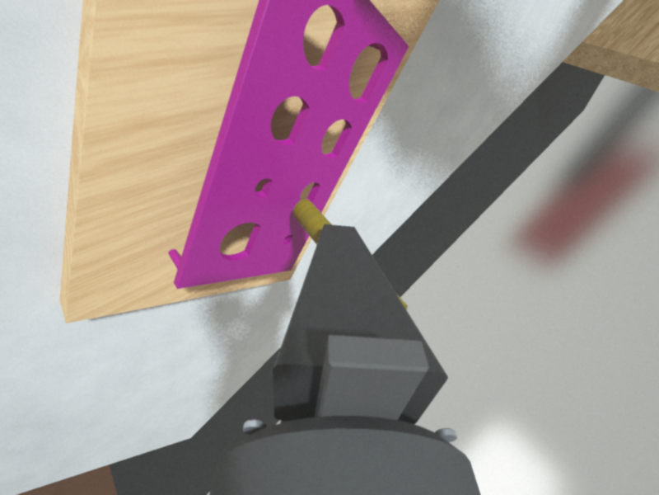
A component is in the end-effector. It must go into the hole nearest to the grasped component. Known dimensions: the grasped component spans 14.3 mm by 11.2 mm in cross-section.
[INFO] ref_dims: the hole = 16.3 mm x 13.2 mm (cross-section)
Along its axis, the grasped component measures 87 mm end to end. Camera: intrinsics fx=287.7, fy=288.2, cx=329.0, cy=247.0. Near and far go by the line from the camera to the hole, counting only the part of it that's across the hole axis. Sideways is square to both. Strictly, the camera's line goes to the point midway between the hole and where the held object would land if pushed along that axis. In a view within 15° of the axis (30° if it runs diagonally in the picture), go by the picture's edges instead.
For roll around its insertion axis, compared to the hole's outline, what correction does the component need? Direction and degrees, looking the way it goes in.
Clockwise 36°
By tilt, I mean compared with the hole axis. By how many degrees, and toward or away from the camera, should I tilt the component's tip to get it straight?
13 degrees, toward the camera.
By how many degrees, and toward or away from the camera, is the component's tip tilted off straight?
13 degrees, away from the camera.
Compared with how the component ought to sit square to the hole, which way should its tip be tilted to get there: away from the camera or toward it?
Toward it
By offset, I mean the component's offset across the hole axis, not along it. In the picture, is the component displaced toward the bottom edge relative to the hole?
Yes
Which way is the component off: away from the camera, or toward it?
toward
